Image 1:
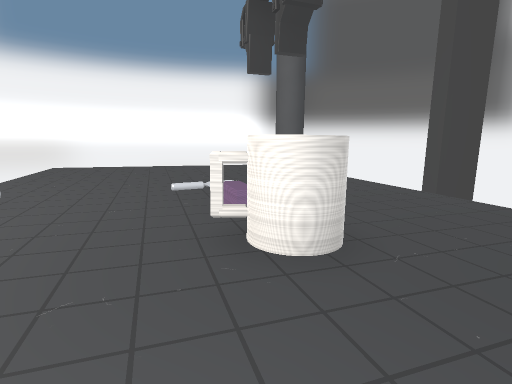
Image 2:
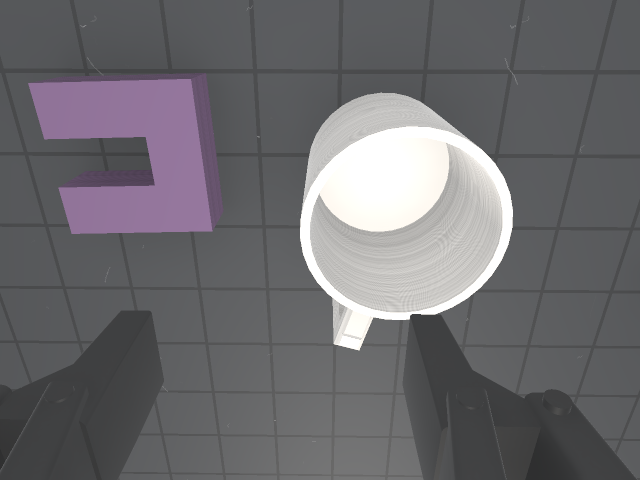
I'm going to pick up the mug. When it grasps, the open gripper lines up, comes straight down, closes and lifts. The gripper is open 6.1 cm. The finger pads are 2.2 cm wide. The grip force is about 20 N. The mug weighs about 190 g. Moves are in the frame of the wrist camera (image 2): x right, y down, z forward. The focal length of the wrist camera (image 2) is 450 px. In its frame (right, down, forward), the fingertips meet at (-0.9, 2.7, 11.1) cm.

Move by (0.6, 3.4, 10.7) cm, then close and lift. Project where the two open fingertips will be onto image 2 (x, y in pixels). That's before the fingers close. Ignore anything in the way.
(250, 366) and (376, 368)

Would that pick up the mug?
No.
